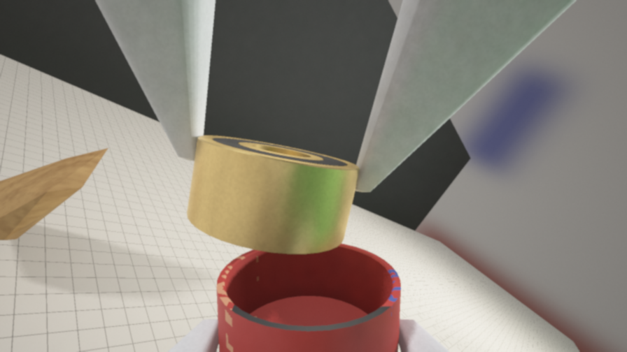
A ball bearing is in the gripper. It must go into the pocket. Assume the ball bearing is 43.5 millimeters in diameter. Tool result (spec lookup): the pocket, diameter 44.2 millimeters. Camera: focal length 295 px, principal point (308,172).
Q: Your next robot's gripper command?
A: Swing the ball bearing's tail end 11° to the left, pivoting on its leading end. Move the ball bearing 11.0 mm to the right and 6.3 mm nearer to the camera. Then slide it straight in.
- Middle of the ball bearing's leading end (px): (268,219)
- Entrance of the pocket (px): (308,272)
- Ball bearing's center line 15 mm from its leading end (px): (278,168)
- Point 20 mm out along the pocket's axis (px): (308,200)
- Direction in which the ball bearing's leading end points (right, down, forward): [-0.20, 0.97, 0.14]
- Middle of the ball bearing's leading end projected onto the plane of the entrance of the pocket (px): (269,263)
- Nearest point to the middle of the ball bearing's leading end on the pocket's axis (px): (308,225)
